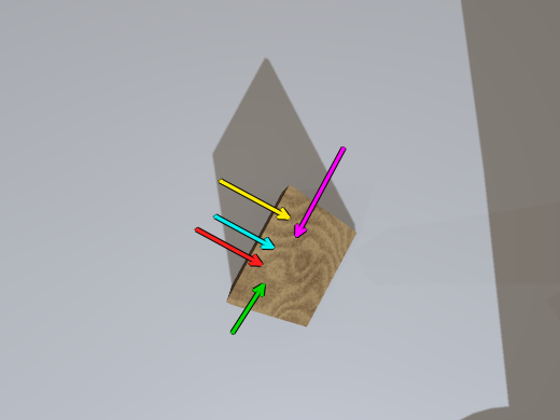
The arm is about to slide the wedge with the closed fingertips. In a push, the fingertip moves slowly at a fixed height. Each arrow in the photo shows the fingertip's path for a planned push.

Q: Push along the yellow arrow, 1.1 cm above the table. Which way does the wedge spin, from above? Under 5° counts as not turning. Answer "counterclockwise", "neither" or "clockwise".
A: clockwise
